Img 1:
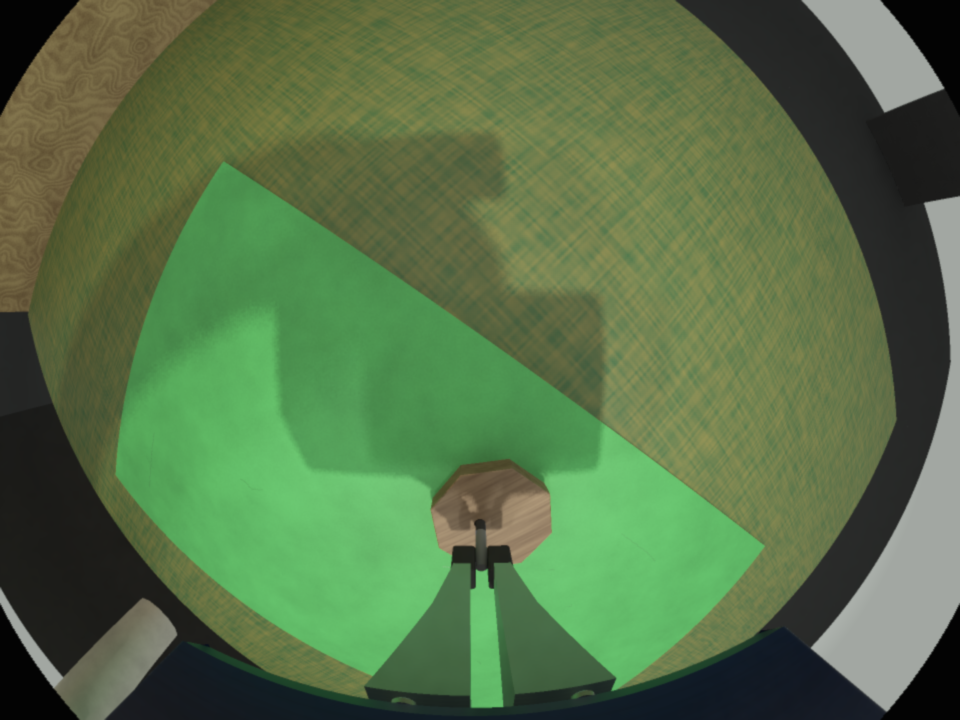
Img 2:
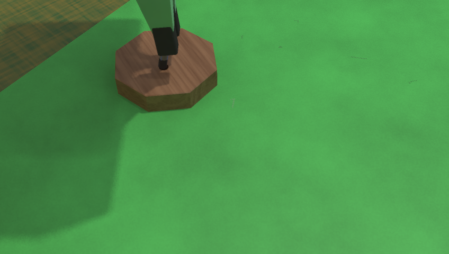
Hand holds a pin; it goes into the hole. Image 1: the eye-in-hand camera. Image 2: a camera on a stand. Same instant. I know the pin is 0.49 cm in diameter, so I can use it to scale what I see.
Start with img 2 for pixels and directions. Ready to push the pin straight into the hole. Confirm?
Not yet. Tilt the pin's tail end 10 deg left and 3 deg to the far side, pivoting on its tip. Shift the pin 1 mm right. Then push it straight in.
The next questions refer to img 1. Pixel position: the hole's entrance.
(479, 523)
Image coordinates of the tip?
(480, 523)
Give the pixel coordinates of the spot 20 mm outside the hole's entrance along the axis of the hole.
(481, 548)
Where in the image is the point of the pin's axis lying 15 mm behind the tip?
(481, 545)
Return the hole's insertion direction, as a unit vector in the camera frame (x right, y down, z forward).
[-0.04, -0.09, 0.99]
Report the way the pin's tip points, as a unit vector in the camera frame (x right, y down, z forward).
[-0.02, -0.27, 0.96]
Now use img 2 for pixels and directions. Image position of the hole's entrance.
(163, 67)
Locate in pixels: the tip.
(162, 65)
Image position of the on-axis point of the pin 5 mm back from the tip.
(163, 59)
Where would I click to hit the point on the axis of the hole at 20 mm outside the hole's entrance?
(160, 38)
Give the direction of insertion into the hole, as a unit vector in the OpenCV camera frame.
[0.00, 0.67, 0.74]
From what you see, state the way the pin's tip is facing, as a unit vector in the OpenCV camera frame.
[-0.18, 0.64, 0.75]
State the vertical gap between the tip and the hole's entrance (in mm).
1 mm
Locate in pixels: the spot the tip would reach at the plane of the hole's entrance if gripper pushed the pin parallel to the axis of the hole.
(162, 66)
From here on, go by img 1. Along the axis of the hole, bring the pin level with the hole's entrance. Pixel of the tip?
(480, 522)
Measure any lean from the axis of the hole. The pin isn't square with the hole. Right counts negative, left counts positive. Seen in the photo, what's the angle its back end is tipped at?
2°
